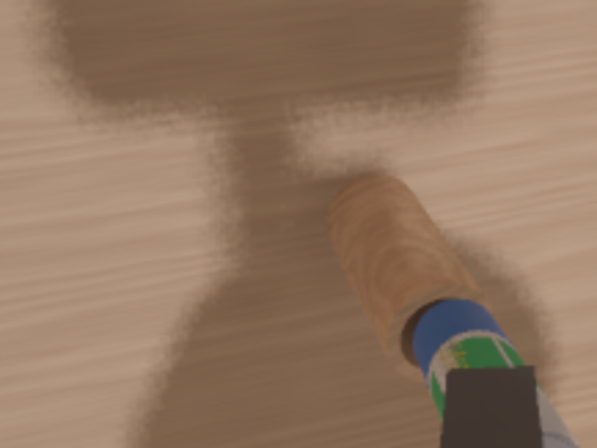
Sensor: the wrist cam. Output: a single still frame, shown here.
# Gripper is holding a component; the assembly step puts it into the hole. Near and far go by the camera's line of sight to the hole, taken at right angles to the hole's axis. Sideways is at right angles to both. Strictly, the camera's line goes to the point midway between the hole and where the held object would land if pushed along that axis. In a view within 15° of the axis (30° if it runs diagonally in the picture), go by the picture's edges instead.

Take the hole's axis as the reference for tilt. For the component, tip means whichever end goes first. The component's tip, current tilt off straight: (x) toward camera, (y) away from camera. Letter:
y

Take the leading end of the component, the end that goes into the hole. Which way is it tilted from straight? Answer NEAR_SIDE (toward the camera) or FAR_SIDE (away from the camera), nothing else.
FAR_SIDE

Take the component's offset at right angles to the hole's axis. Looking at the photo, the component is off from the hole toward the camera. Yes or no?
Yes

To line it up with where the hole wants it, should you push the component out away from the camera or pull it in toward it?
Push out

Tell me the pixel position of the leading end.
[455, 339]

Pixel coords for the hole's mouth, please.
[441, 334]

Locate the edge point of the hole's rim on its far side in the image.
[458, 363]

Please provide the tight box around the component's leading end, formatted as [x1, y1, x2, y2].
[412, 298, 498, 379]

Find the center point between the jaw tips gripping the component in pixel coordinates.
[495, 444]

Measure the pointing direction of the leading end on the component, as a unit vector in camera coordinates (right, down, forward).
[-0.18, -0.28, 0.94]

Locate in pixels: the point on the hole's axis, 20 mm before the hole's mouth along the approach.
[481, 402]

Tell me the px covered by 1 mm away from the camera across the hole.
4.5

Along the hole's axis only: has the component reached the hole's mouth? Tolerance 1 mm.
no

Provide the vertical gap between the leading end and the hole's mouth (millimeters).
9 mm

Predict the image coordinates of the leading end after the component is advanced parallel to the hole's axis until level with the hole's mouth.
[437, 309]

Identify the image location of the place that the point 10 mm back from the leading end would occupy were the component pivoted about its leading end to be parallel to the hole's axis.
[476, 374]

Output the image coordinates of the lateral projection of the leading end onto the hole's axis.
[459, 365]
